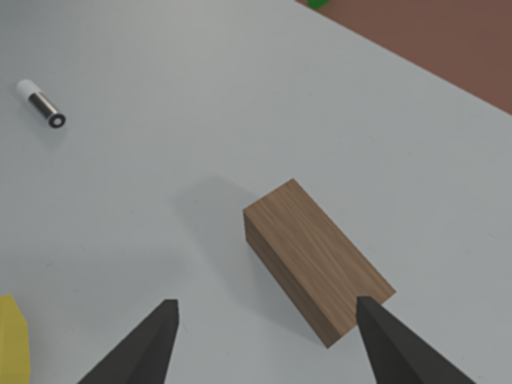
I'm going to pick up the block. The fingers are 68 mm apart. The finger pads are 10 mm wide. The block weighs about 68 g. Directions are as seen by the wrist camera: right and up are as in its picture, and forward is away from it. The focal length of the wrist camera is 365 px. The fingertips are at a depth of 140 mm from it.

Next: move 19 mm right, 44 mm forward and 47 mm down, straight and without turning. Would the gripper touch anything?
No

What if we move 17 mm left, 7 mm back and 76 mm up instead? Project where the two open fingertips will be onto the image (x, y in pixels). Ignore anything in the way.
(128, 107) and (314, 103)

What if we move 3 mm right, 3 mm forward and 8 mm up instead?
(189, 288) and (362, 285)
